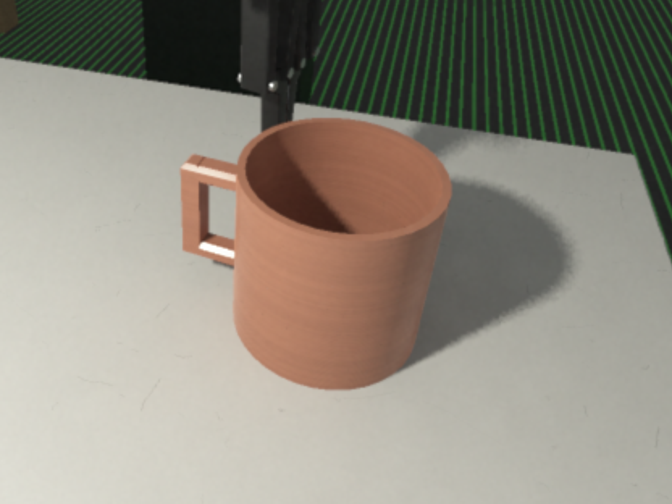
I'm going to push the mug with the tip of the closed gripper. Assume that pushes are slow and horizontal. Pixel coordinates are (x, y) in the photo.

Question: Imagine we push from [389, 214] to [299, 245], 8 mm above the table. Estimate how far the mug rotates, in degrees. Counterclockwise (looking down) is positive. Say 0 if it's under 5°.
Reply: 27

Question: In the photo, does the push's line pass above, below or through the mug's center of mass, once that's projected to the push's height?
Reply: Above it

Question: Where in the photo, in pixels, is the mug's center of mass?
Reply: [317, 256]

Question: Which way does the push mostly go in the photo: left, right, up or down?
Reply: left
